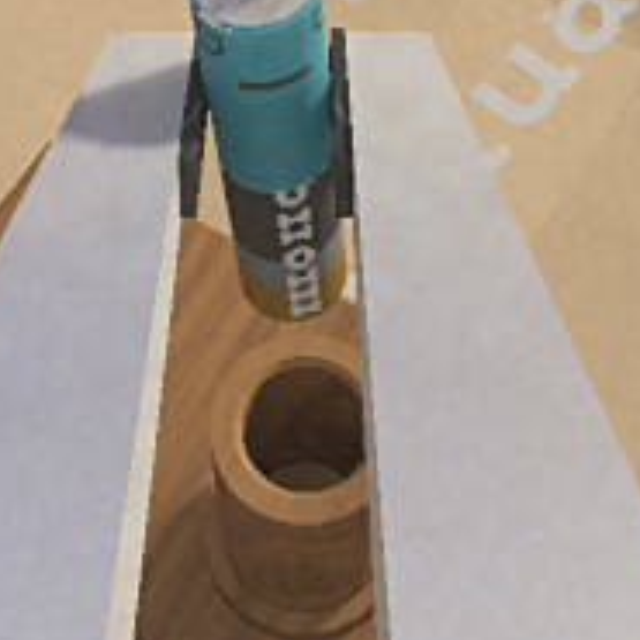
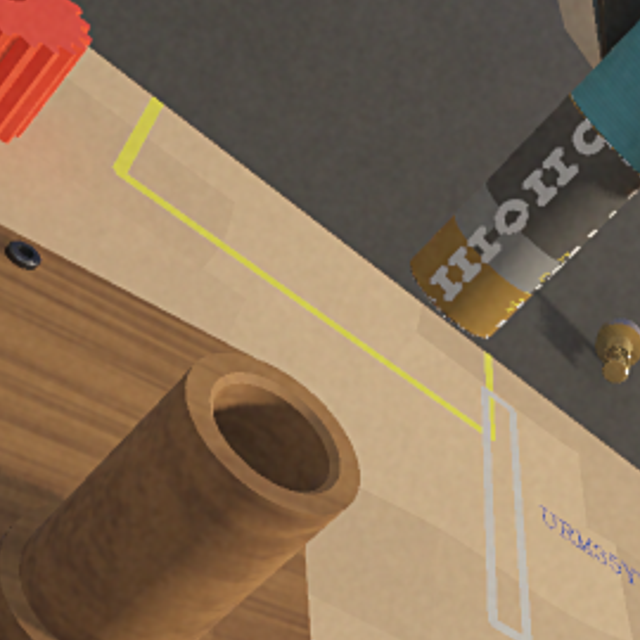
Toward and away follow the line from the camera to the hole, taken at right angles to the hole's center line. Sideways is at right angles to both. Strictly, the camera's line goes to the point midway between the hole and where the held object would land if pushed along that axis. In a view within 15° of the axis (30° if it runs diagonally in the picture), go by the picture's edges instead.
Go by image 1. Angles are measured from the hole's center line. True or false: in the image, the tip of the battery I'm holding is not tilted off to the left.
True
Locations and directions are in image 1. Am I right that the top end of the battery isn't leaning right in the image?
Yes
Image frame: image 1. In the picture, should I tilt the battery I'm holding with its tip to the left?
Yes
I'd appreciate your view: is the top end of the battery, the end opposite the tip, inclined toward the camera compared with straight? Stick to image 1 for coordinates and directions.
No
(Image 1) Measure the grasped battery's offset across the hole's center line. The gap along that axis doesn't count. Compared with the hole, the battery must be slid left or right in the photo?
Right
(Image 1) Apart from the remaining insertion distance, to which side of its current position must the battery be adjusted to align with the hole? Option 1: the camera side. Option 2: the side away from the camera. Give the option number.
1
